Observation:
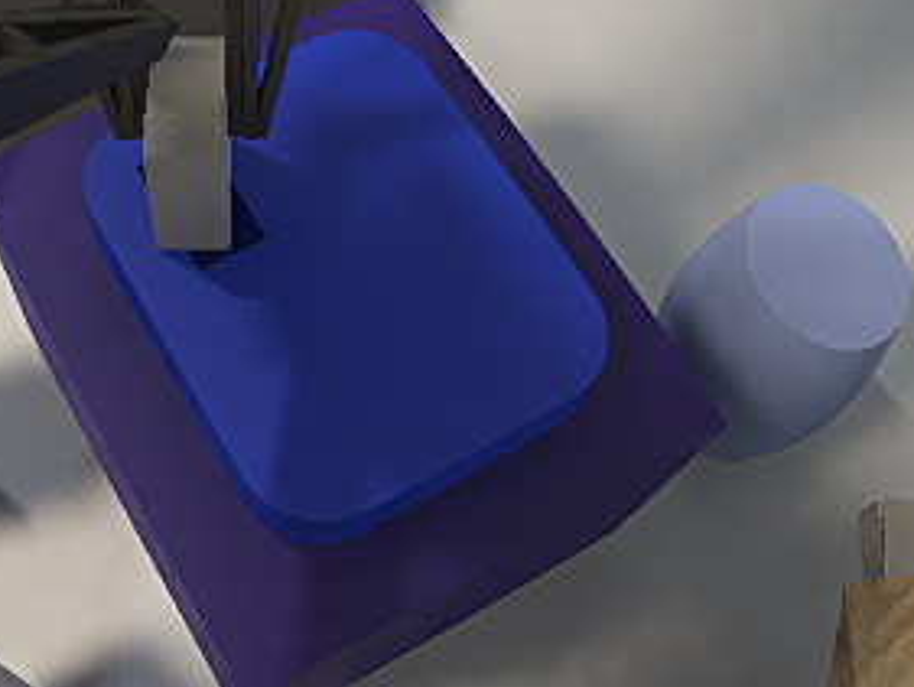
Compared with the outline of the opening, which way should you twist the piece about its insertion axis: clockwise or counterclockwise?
Twist it counterclockwise.
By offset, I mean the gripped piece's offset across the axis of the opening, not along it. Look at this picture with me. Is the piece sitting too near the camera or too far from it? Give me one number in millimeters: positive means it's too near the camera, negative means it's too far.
-1 mm
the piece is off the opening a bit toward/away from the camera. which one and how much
away, 1 mm
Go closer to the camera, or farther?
Closer.
